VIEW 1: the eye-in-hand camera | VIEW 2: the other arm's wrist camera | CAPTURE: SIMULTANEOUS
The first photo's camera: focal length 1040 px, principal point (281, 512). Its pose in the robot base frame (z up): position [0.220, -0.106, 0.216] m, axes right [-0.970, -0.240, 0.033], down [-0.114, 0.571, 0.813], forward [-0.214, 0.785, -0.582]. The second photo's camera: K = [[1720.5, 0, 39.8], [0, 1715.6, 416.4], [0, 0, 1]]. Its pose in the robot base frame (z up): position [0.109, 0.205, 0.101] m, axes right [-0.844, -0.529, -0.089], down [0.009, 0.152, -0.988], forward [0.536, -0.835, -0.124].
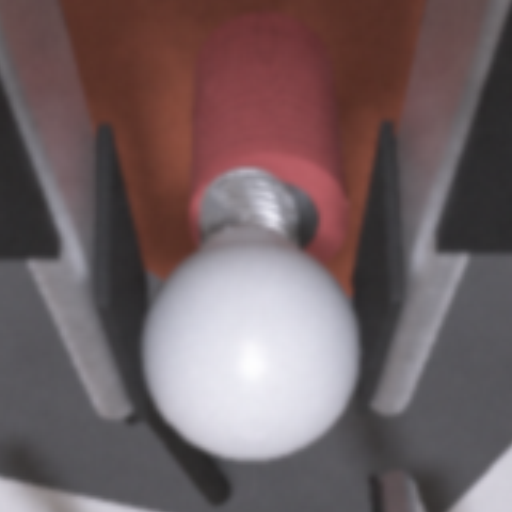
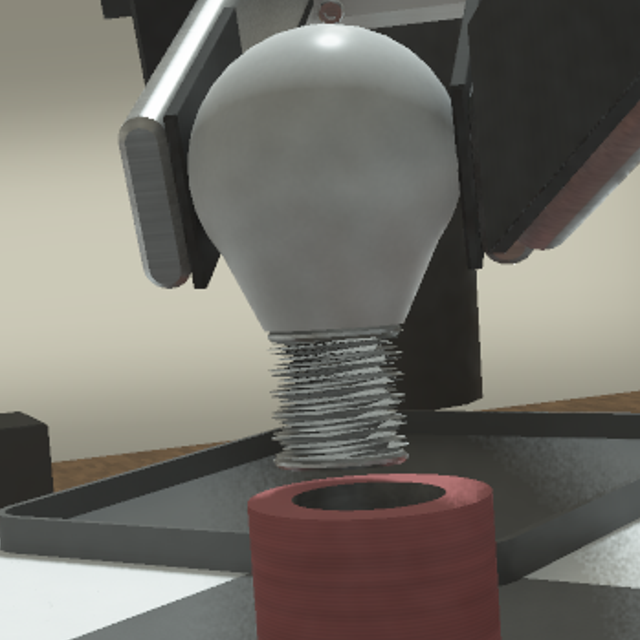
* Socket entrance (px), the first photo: (269, 222)
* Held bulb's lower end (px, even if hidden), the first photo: (247, 207)
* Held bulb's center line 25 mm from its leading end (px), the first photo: (250, 299)
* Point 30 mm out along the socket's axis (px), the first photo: (274, 340)
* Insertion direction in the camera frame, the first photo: [-0.03, -0.81, 0.58]
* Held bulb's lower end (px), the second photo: (341, 463)
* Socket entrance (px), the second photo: (368, 495)
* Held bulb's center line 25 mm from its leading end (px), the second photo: (329, 262)
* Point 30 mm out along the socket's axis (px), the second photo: (351, 247)
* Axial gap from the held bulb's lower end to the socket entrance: 3.0 mm
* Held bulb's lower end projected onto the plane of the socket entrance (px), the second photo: (342, 487)
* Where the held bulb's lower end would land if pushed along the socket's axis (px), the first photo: (247, 196)
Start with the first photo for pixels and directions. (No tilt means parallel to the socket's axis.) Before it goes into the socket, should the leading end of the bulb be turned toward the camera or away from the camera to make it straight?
toward
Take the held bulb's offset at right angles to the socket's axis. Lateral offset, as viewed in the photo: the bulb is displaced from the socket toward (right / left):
Left
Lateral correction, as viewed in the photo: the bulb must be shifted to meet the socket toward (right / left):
Right
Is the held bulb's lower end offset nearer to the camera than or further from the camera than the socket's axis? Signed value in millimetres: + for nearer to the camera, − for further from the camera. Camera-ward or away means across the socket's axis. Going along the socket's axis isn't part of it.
5.8
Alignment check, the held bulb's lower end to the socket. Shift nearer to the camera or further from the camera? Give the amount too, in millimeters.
5.8 mm further
